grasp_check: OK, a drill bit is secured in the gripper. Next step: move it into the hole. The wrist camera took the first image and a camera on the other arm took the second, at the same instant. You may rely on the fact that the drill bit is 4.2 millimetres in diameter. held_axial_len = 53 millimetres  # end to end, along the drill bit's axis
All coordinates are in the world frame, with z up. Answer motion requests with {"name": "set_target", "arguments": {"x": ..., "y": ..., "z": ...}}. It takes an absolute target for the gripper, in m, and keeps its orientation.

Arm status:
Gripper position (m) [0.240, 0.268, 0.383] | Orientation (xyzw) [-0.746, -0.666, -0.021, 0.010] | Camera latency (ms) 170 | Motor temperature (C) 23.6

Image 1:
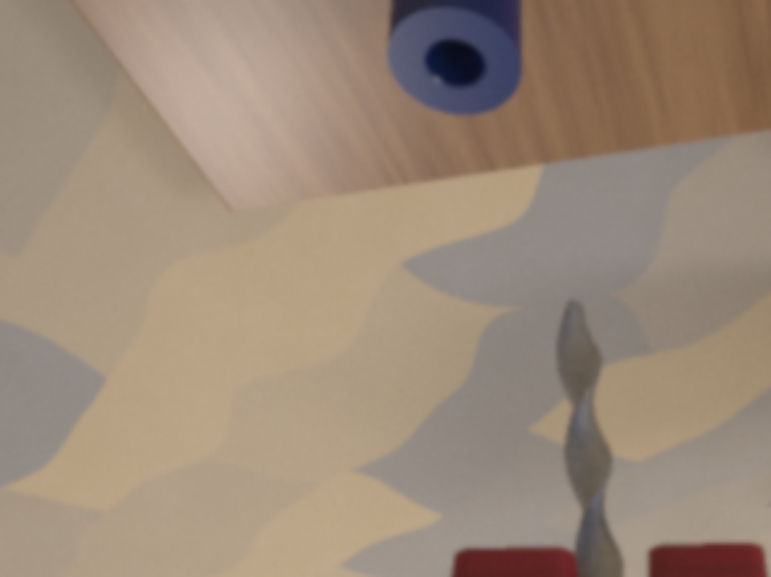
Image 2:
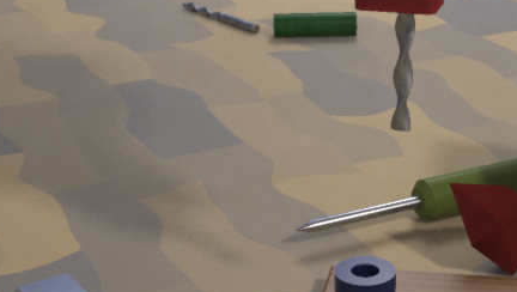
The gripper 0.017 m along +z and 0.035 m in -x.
{"name": "set_target", "arguments": {"x": 0.205, "y": 0.268, "z": 0.400}}
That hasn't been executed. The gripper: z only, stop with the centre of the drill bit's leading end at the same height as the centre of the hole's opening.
{"name": "set_target", "arguments": {"x": 0.240, "y": 0.268, "z": 0.354}}
